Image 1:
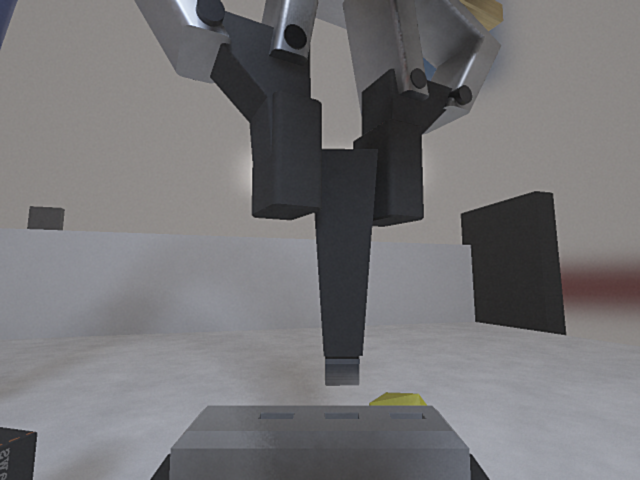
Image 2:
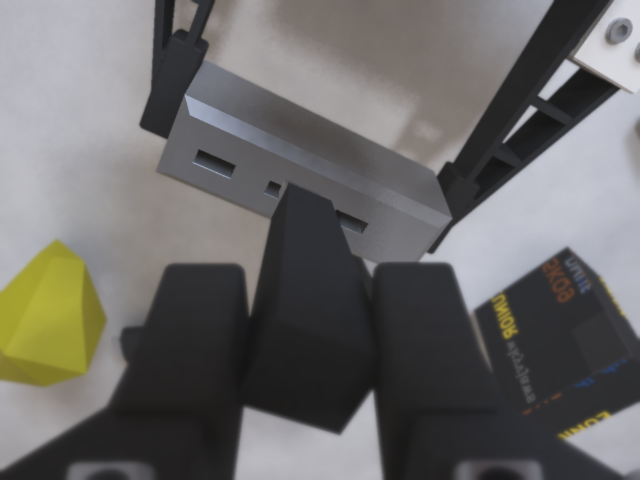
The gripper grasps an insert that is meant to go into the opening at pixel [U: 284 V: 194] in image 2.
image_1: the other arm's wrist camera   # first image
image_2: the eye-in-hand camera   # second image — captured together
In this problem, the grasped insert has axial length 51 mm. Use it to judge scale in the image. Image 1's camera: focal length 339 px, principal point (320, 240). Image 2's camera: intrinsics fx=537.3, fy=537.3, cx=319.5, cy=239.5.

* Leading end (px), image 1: (341, 383)
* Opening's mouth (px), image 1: (342, 415)
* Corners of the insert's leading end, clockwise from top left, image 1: (324, 380), (358, 380), (359, 385), (324, 386)
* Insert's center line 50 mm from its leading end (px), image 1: (341, 158)
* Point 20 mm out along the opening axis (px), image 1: (341, 331)
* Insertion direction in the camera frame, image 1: [0.00, 1.00, -0.09]
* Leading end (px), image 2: (300, 192)
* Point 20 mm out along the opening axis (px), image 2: (279, 249)
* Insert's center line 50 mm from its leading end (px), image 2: (311, 378)
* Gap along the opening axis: 10 mm
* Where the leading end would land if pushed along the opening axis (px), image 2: (301, 168)
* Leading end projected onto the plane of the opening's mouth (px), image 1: (342, 429)

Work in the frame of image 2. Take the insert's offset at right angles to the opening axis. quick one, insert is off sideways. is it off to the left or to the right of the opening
to the right

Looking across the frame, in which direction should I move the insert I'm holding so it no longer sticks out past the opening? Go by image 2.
To the left.

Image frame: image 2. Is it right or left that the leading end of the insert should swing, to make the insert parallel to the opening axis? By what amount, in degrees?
Right, 2.4 degrees

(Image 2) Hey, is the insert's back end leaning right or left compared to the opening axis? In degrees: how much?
Right, 2.4 degrees

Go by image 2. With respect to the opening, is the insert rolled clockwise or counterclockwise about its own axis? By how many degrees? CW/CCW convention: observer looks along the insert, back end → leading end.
Counterclockwise, 0.7 degrees

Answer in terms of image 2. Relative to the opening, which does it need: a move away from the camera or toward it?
away

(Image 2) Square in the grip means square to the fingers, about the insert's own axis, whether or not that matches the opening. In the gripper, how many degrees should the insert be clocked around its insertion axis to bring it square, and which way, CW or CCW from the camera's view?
26.3° CCW

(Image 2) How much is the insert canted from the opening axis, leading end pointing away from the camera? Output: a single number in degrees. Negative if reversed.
5.6

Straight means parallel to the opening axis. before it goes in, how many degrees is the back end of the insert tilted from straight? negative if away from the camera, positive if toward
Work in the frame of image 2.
+5.6°

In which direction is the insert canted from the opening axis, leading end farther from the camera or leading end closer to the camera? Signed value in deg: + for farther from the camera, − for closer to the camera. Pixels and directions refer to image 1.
6.1

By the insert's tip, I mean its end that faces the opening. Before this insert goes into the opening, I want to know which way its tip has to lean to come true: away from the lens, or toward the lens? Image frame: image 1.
Toward the lens

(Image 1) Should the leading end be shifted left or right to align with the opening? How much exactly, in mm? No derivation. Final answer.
0 mm

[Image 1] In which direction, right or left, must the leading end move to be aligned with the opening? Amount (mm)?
0 mm
